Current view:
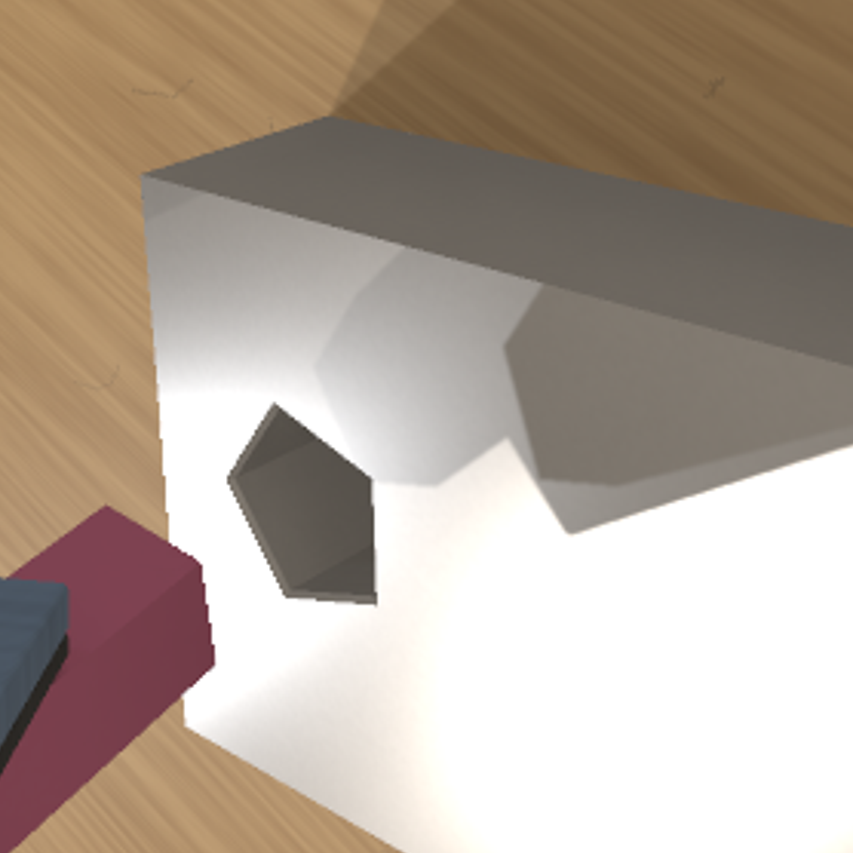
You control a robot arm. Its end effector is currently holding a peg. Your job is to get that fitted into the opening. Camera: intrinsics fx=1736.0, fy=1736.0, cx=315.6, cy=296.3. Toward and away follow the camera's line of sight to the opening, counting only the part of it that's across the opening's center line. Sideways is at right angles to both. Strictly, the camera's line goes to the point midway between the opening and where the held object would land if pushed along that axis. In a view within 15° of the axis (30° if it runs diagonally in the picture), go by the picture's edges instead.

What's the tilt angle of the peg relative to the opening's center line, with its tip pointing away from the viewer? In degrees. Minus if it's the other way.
6
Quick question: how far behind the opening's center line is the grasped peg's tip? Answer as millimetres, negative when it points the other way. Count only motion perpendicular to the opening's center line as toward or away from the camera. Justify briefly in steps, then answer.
Tip at (144, 594), opening at (304, 513)
Gap along the axis ≈ 18.6 mm
Pushed straight in, it lands at (302, 511)
Its miss has a component of 1.8 px away from the viewer
Scale that way ≈ 6.84 px/mm
Offset = 1.8 / 6.84 = 0.3 mm
Answer: 0.3
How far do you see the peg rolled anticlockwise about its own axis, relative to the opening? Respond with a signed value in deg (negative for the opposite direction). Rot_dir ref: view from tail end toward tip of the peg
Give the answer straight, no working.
1
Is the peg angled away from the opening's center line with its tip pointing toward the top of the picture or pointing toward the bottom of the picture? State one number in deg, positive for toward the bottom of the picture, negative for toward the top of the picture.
-9
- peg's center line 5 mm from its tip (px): (105, 625)
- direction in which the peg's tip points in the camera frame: [0.55, -0.38, 0.74]
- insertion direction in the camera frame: [0.70, -0.28, 0.66]
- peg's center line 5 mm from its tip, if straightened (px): (97, 618)
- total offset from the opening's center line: 0.3 mm
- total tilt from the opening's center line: 11 degrees
